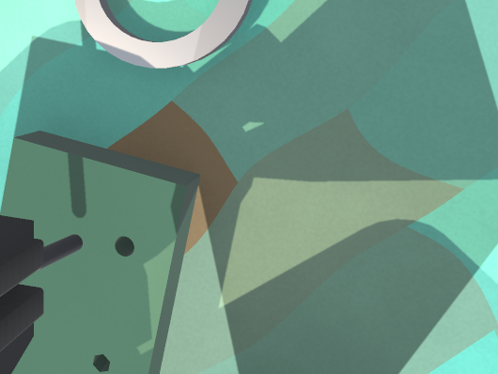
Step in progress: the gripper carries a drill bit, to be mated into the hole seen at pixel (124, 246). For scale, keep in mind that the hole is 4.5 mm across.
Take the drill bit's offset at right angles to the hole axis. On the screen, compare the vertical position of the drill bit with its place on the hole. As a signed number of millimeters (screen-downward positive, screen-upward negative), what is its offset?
-1 mm

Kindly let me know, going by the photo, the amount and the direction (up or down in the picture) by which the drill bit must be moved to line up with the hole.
Down, 1 mm

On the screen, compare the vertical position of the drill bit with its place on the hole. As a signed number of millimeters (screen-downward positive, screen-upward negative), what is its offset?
-1 mm

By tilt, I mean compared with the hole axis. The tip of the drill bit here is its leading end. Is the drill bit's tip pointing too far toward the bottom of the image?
Yes

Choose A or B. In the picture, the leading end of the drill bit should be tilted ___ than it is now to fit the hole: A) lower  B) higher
B

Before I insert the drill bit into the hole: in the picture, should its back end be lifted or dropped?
Dropped

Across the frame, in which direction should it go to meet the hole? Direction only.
right

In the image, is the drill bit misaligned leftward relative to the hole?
Yes

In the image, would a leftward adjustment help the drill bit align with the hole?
No
